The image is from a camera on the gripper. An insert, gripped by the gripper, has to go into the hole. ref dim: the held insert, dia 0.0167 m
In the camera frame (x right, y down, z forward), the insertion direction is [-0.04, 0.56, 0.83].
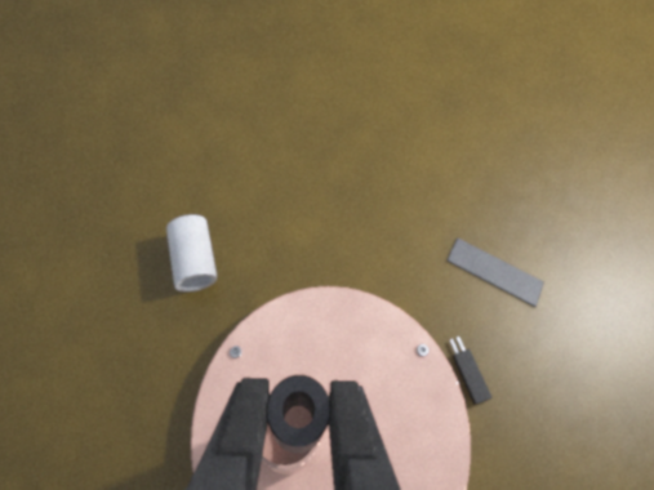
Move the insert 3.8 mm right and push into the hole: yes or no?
No. That move goes the wrong way. Shift the insert 3.8 mm left. Then push it straight in.

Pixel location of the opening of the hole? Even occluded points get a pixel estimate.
(286, 427)

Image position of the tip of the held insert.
(298, 421)

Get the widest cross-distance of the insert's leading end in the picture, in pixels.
62 px

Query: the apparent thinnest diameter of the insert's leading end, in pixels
55 px

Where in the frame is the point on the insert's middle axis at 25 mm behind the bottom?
(298, 410)

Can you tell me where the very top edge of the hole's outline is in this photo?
(287, 392)

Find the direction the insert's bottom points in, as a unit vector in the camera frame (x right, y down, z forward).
[-0.04, 0.56, 0.83]

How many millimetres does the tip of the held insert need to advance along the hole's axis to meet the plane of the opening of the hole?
Hard to tell when looking along the axis: roughly 1 to 19 mm. A look from the side would help.

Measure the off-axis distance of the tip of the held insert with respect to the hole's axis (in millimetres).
3.9 mm
